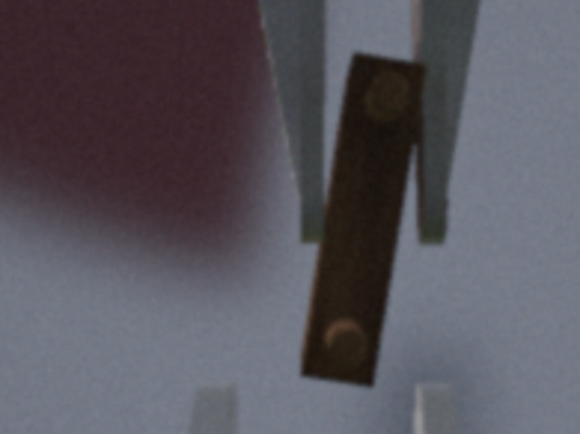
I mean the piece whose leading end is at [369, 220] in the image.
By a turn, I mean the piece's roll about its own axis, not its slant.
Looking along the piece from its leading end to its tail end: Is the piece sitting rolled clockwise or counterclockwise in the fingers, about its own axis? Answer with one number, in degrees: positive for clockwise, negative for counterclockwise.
9
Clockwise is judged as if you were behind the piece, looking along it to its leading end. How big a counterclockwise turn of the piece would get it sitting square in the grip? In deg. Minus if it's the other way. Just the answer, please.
-9
